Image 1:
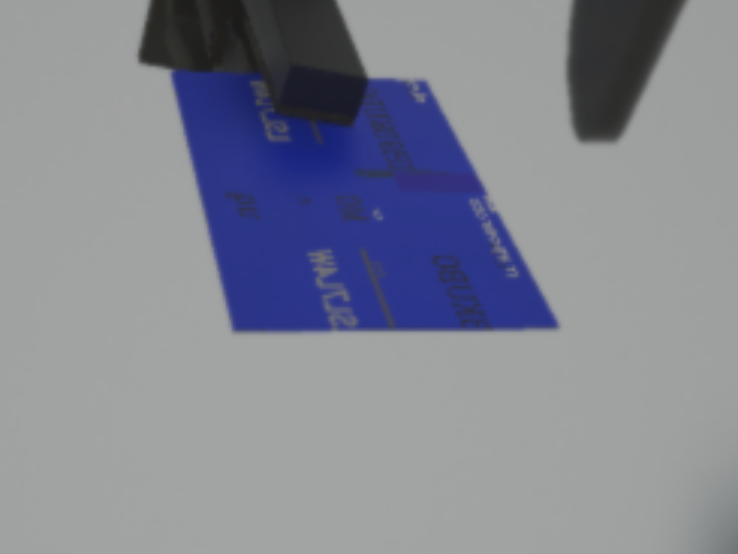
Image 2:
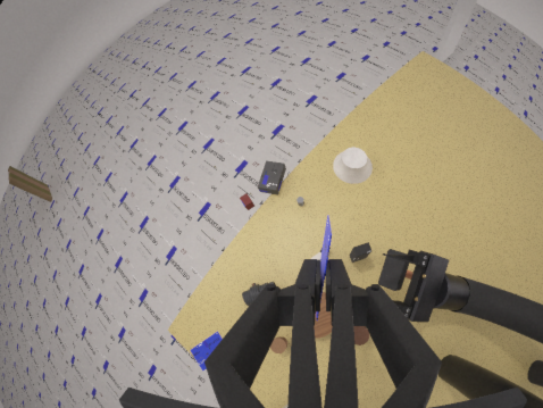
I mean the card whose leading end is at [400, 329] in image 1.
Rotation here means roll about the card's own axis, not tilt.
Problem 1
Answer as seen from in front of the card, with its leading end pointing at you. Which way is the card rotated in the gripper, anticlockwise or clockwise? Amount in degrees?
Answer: 9 degrees anticlockwise
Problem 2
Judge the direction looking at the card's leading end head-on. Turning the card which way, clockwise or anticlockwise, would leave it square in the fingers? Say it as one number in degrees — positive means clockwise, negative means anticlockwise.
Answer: +9
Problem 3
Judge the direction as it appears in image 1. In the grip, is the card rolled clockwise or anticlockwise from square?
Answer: anticlockwise
